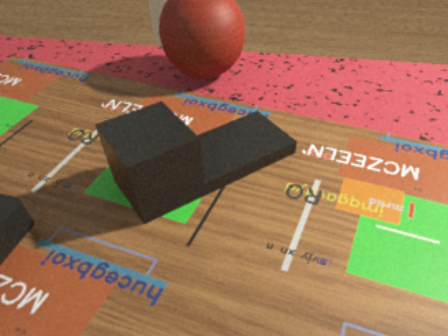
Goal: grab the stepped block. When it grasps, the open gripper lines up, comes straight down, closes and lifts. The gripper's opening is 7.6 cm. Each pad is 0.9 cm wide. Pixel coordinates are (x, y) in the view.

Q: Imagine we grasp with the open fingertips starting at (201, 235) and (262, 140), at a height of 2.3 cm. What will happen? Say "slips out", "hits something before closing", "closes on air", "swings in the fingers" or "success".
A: closes on air
